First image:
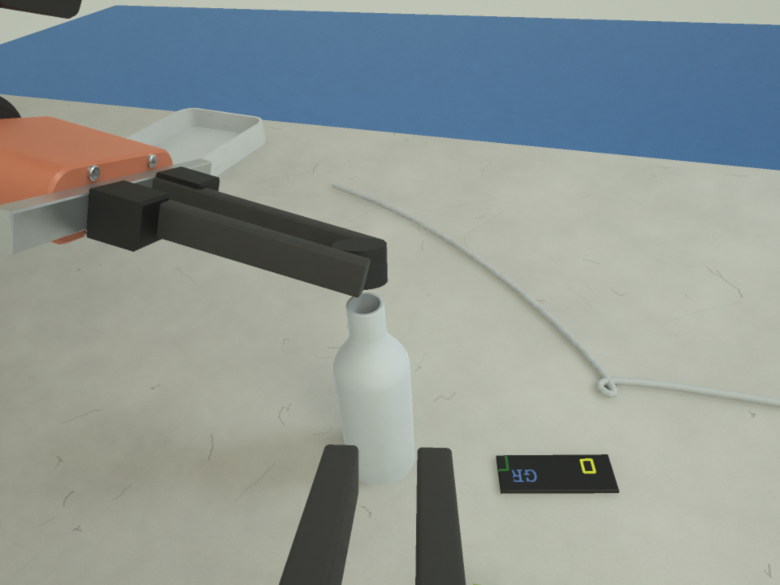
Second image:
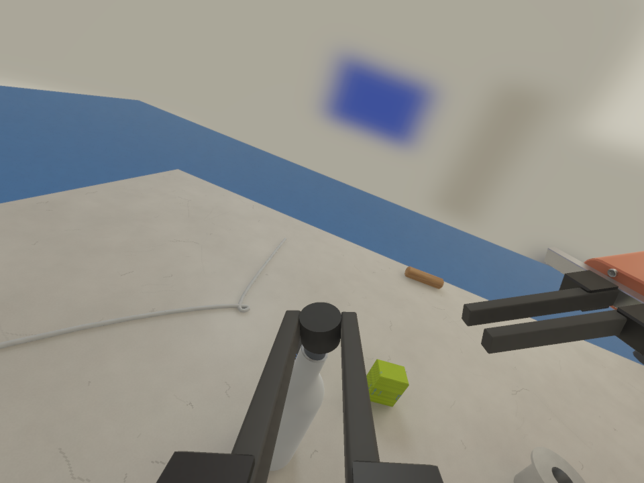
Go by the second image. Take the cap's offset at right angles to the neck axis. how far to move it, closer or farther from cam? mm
farther, 0.6 mm
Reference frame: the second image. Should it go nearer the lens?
No
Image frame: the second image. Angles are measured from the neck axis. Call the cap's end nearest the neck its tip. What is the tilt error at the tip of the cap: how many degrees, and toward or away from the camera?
7° away from the camera
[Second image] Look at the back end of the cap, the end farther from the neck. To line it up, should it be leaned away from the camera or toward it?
Away
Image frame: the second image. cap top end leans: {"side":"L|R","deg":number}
{"side":"L","deg":18}
